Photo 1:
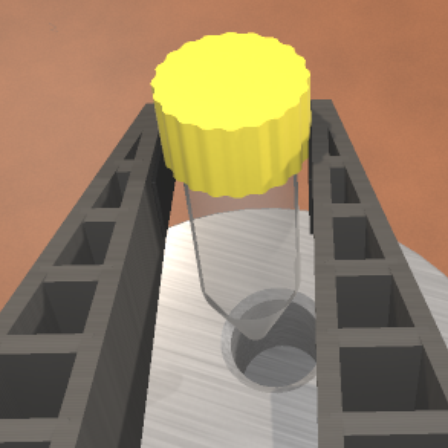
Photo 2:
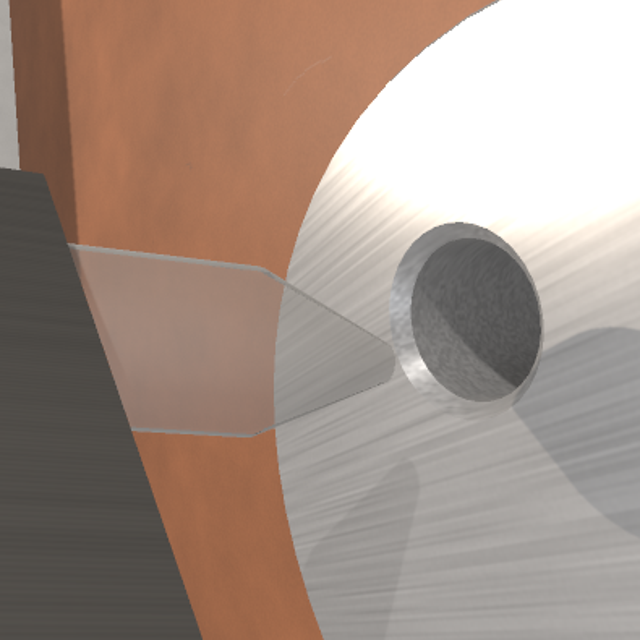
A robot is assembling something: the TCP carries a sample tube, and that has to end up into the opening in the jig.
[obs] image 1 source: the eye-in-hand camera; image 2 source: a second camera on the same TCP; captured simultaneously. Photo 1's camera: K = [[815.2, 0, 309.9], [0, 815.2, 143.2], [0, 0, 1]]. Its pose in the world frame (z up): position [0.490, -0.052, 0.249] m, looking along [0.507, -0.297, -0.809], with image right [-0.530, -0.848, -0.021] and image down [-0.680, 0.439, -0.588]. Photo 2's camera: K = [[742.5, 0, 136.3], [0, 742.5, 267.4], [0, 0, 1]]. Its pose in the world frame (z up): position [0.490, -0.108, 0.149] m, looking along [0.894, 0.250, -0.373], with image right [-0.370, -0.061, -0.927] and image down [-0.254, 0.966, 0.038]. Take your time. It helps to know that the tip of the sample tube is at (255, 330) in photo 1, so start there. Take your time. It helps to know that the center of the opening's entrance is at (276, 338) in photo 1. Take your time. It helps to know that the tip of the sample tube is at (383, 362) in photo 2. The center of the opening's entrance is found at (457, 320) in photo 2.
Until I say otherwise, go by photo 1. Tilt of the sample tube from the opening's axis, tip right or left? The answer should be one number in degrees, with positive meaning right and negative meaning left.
-2

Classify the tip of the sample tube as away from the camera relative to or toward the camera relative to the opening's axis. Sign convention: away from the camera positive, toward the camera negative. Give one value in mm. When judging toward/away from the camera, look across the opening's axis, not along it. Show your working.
Photo 1: tip at (255, 330), opening at (276, 338)
Photo 2: tip at (383, 362), opening at (457, 320)
Let g be the gap along the axis, d the offset away from photo 1's camera, and s the offset to the right in photo 1
s ≈ -4.0 mm
In photo 1 it looks 2.3 mm out along the axis: 0.39 g + 0.92 d + 0.03 s = 2.3
In photo 2 it looks 8.7 mm out along the axis: 0.71 g + 0.51 d - 0.49 s = 8.7
Solving: g = 10.9 mm, d = -2.0 mm
Answer: -2.0

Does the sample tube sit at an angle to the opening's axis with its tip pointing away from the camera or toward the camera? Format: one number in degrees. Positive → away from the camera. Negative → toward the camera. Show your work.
If it were straight, the sample tube would be seen about 24° from end-on
It's seen about 35° from end-on
Its back end leans 35 - 24 = 11° away from the camera, so its tip points toward the camera
Answer: -11

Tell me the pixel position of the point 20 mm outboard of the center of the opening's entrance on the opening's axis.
(270, 299)

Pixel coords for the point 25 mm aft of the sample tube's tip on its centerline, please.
(248, 252)

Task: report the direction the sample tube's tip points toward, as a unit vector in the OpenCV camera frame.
[0.01, 0.73, 0.68]

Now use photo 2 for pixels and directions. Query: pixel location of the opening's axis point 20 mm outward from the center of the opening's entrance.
(323, 331)

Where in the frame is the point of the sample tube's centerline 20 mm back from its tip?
(227, 348)

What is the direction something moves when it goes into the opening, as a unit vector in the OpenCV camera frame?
[0.93, -0.04, 0.37]

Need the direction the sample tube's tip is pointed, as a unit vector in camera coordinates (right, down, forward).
[0.96, 0.11, 0.25]

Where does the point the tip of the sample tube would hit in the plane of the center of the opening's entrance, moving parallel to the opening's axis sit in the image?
(453, 355)

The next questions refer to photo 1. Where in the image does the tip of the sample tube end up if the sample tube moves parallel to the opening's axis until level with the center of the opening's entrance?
(259, 350)
